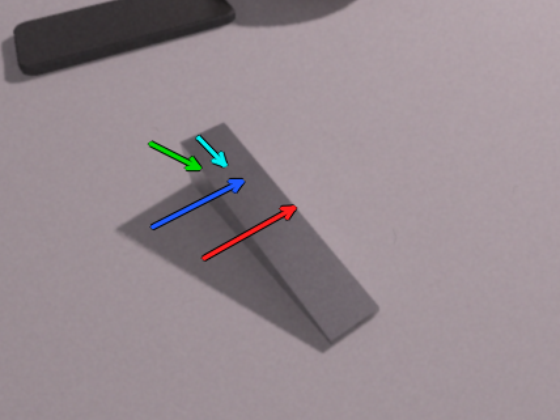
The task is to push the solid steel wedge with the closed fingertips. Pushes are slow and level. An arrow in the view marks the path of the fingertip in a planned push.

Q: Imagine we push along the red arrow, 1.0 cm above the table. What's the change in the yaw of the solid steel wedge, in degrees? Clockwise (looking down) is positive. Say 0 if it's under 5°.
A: -37
